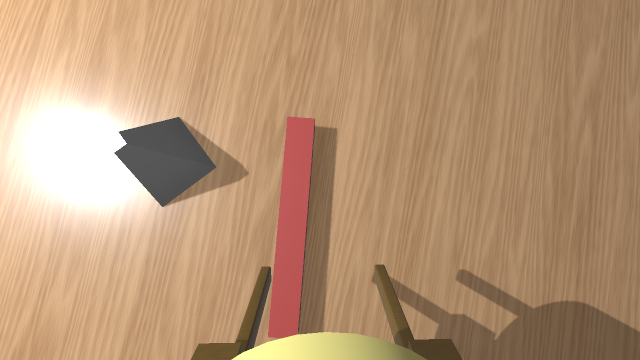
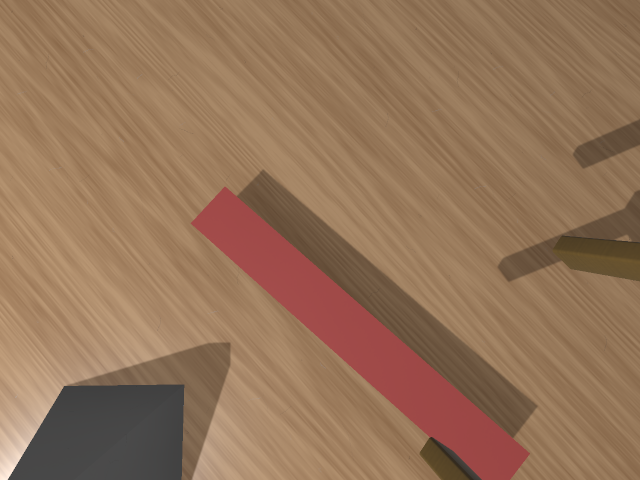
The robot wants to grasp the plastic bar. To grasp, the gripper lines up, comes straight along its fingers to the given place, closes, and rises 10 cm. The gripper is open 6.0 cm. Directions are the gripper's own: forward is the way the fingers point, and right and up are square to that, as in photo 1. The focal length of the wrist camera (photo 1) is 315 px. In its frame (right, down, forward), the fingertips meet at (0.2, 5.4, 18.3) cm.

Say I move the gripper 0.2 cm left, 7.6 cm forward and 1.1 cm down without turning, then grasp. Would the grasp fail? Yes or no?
Yes
